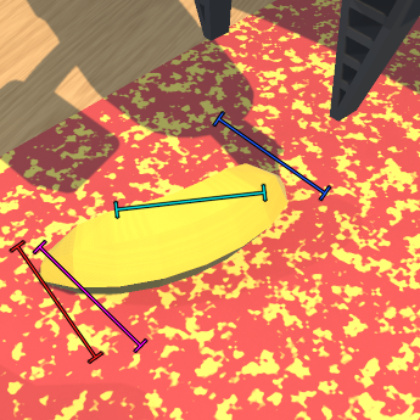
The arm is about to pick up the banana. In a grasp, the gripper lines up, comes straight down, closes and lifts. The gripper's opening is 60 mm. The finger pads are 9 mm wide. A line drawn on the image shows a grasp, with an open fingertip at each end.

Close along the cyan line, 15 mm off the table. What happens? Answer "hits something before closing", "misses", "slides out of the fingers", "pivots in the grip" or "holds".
hits something before closing
